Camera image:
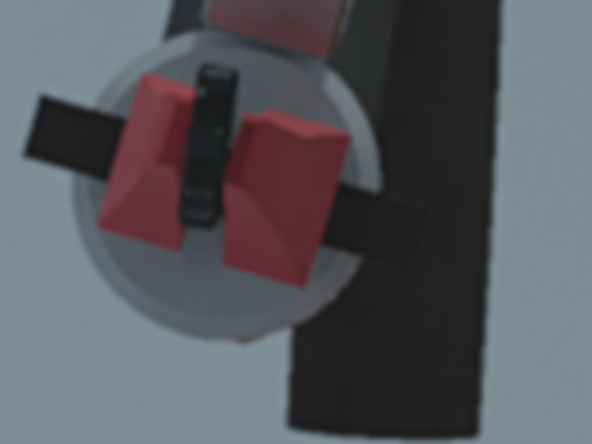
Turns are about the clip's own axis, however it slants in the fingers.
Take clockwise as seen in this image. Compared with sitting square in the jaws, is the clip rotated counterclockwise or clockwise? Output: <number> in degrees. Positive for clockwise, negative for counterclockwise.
-8

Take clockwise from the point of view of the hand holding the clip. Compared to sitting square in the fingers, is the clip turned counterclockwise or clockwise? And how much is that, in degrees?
8° clockwise

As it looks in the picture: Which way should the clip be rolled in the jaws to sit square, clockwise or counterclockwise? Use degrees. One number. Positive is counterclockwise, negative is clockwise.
-8

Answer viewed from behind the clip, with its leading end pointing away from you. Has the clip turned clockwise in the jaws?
Yes
